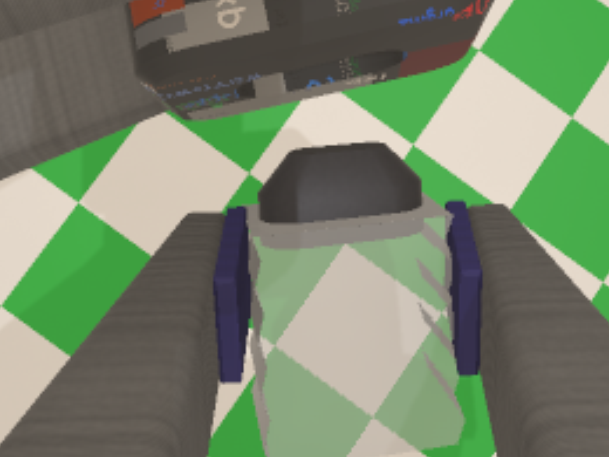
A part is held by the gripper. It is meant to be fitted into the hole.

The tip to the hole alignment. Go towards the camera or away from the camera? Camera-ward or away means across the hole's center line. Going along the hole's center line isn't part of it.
away
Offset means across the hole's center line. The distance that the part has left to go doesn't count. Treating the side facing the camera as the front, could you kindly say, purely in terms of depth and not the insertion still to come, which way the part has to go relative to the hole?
Toward the back
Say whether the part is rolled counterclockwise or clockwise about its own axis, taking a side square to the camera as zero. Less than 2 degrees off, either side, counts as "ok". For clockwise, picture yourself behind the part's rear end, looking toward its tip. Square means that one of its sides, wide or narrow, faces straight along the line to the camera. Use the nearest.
clockwise
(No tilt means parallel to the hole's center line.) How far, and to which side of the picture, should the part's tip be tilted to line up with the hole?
9° to the left
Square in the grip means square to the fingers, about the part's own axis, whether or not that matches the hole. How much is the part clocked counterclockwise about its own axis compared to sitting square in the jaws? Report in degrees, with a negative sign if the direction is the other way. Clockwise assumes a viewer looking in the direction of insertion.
-10
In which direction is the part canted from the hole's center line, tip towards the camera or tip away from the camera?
towards
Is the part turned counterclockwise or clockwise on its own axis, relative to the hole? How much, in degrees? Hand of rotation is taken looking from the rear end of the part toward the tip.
clockwise, 8 degrees
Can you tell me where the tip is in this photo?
(338, 148)
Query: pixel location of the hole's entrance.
(321, 74)
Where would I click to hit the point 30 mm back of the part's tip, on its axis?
(352, 390)
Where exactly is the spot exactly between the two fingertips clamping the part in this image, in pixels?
(347, 250)
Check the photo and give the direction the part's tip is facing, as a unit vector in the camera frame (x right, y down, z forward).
[-0.06, -1.00, 0.01]
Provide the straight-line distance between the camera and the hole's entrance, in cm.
12.7 cm
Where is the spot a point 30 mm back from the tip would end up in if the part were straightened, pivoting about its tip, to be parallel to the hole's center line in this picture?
(394, 403)
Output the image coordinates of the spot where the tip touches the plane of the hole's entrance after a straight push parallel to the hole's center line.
(320, 68)
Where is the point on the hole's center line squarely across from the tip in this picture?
(338, 152)
